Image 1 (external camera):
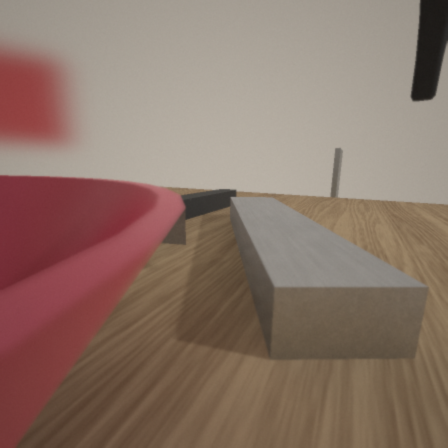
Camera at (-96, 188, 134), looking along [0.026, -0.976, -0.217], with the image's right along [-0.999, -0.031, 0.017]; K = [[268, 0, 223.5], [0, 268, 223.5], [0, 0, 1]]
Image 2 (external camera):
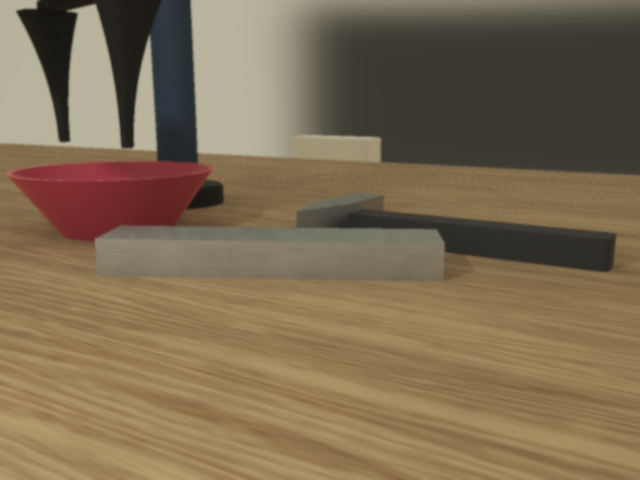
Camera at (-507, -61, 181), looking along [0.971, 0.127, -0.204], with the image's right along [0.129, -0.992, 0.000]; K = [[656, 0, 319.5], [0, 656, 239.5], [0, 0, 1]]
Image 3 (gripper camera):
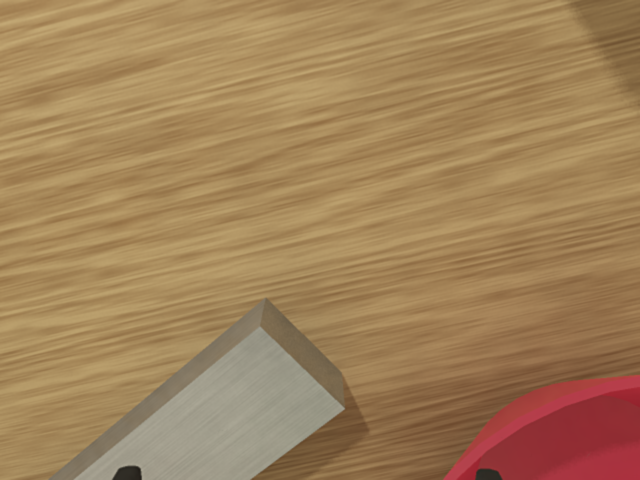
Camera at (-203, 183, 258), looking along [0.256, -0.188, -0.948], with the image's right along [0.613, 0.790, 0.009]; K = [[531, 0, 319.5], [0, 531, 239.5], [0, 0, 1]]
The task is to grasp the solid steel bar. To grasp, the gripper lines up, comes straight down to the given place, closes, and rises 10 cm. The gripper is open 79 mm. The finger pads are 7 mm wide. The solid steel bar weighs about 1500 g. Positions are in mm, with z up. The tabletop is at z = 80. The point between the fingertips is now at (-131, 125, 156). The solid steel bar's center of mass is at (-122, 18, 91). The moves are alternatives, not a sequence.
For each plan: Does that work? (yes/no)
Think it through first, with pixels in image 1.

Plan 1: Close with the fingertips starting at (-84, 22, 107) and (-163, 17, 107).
Open fingertips: (212, 208) and (336, 209)
Their height above the table: 27 mm
Way in: clear.
Between the pads: nothing. They close 5 mm short of it.
Answer: no

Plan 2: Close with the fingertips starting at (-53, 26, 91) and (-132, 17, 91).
Open fingertips: (163, 233) and (285, 233)
Their height above the table: 11 mm
Way in: a finger hits the solid steel bar at (290, 216).
Answer: no
